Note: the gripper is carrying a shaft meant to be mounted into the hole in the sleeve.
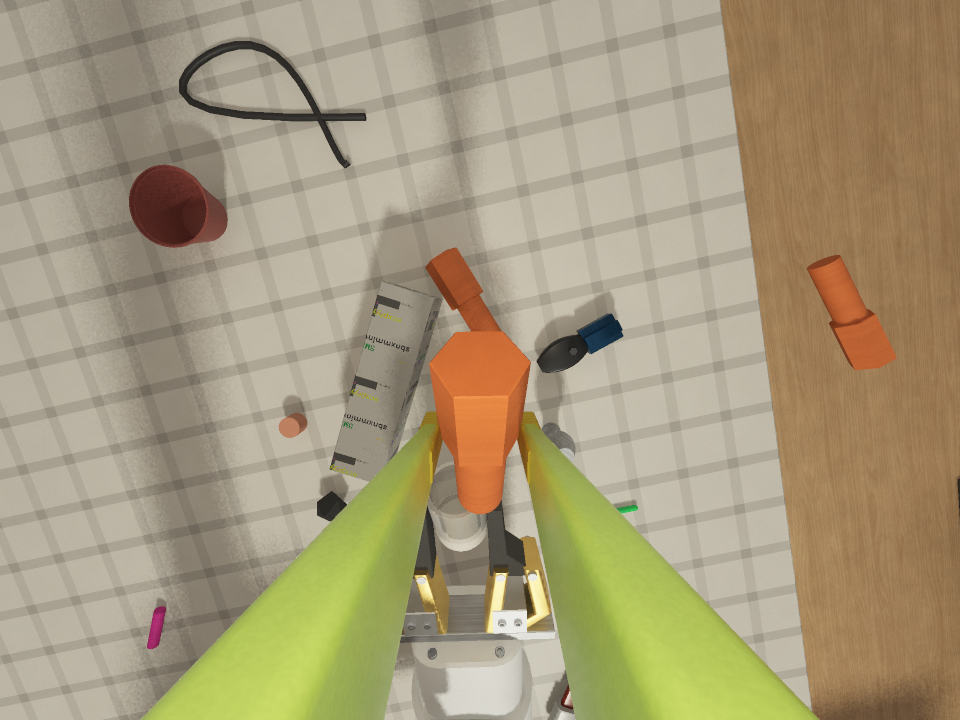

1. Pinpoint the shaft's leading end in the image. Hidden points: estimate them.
[480, 491]
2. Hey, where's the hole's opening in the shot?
[455, 488]
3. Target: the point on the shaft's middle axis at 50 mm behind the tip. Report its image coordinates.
[480, 431]
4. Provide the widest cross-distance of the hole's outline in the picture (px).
53 px
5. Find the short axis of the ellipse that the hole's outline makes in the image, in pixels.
49 px
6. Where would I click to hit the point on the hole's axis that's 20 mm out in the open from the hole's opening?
[450, 466]
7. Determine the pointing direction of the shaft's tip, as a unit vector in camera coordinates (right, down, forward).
[0.00, 0.66, 0.75]
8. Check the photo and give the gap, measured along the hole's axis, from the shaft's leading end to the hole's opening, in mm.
1.6 mm
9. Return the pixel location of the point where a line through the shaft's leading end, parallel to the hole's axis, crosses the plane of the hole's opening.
[480, 493]
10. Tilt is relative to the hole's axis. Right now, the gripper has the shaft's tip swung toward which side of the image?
Left
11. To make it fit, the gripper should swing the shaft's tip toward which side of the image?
Right
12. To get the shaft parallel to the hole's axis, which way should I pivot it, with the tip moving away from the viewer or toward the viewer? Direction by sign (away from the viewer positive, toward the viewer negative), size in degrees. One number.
-2.2
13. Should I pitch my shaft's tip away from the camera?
No.
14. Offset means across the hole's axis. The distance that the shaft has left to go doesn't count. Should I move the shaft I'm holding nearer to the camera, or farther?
I should move it farther.
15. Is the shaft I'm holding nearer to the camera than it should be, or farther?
It's nearer than it should be.
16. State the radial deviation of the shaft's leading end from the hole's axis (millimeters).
11.3 mm
